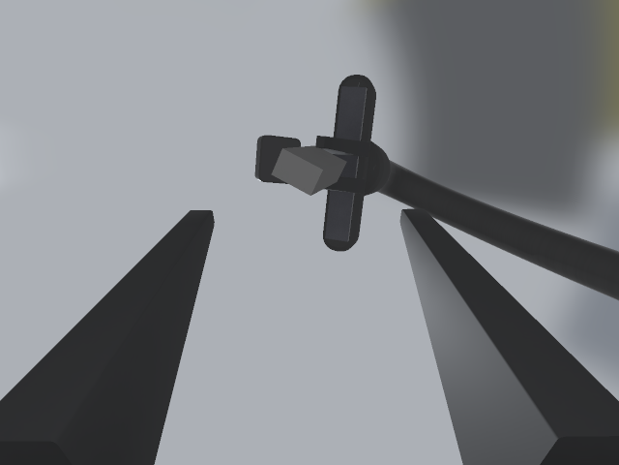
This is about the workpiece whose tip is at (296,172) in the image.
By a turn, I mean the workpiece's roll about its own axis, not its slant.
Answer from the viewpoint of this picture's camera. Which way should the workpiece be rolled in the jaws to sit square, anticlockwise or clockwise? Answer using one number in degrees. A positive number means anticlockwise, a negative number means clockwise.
+21
